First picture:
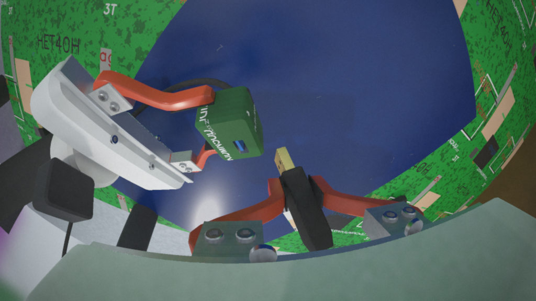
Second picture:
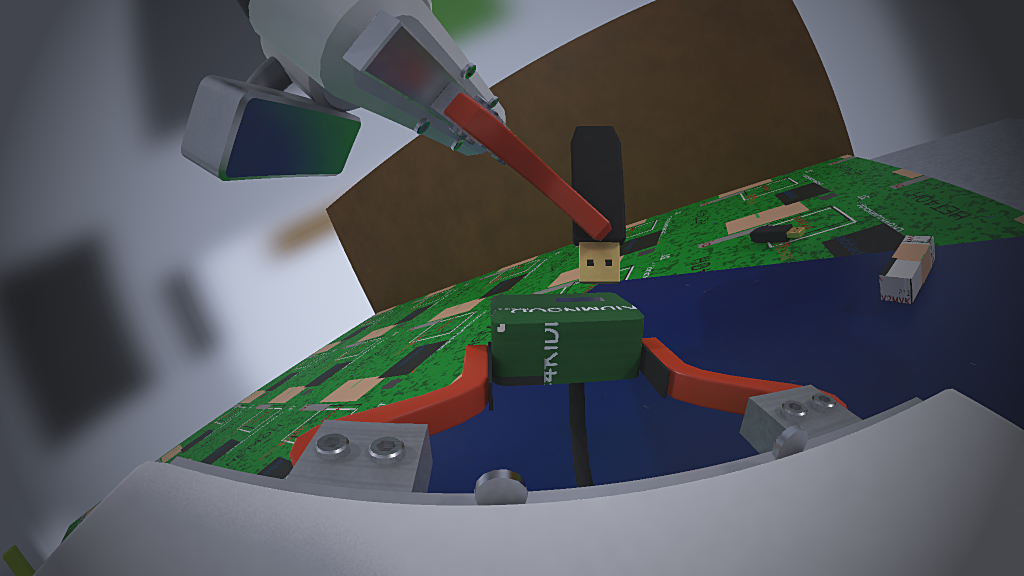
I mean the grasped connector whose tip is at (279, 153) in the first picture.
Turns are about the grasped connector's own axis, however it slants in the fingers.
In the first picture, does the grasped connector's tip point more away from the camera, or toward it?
away

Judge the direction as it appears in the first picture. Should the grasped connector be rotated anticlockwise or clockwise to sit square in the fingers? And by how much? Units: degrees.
anticlockwise, 1.2°
